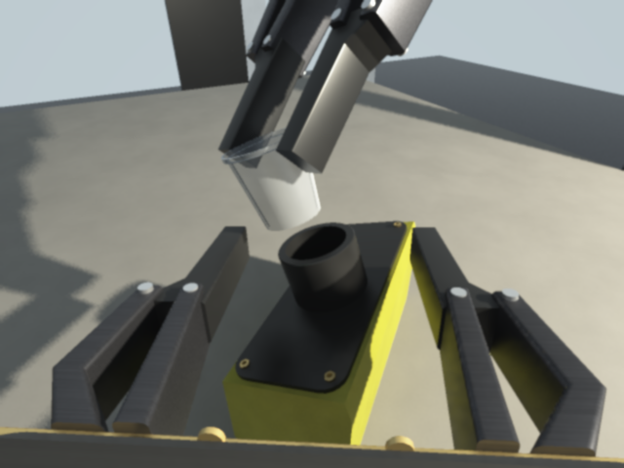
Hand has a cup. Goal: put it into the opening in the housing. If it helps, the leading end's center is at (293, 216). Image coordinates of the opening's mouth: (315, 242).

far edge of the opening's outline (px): (310, 229)
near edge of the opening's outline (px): (321, 256)
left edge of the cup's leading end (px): (266, 226)
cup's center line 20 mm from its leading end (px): (276, 174)
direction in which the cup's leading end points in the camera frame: [0.33, 0.86, 0.39]
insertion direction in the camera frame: [0.29, 0.85, 0.44]
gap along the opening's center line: 13.8 mm
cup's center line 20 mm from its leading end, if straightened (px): (278, 174)
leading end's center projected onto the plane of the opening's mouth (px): (302, 243)

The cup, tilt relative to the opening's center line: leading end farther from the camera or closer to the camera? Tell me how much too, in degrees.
3° closer

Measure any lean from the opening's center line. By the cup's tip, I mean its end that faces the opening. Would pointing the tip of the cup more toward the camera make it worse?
Yes

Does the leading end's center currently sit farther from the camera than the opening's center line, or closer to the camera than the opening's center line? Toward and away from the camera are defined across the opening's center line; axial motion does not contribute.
farther

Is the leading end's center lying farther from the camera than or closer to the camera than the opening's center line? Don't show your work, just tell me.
farther
